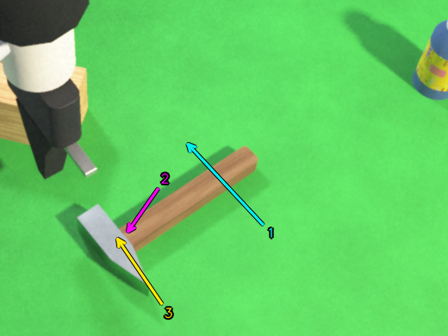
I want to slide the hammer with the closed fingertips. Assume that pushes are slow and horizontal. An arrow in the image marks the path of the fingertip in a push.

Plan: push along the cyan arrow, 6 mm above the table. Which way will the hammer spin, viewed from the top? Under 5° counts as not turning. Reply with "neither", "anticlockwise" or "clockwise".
anticlockwise
